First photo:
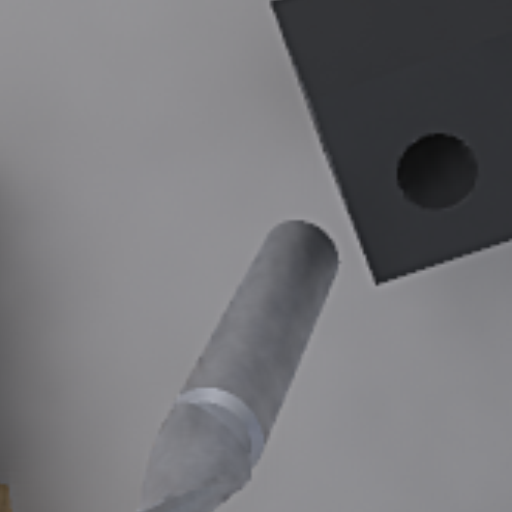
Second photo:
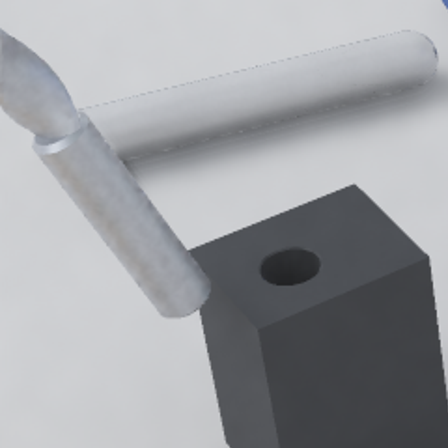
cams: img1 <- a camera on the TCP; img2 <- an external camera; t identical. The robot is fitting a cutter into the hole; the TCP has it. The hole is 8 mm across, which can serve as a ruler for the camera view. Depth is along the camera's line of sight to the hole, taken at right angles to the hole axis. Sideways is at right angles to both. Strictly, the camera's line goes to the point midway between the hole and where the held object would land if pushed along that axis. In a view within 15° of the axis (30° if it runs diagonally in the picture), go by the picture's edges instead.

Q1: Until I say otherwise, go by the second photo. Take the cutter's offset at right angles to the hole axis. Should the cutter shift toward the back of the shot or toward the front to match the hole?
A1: Toward the back

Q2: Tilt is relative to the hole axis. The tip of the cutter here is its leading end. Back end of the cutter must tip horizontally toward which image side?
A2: Right

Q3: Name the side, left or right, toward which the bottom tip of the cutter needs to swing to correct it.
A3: left

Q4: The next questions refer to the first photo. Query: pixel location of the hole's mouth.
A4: (438, 172)

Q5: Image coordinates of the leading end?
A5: (302, 253)

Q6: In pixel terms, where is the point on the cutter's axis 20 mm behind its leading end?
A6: (250, 359)

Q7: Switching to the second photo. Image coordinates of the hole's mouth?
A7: (290, 266)

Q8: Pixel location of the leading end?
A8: (187, 300)

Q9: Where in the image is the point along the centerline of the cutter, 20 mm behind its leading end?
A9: (106, 193)

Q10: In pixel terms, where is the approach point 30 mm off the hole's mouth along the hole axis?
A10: (258, 79)

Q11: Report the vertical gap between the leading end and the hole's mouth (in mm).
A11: 3 mm

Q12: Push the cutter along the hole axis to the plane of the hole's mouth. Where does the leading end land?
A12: (191, 317)

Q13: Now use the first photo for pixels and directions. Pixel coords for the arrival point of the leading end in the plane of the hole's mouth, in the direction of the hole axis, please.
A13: (298, 239)

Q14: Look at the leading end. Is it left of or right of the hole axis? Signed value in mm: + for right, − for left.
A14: -15
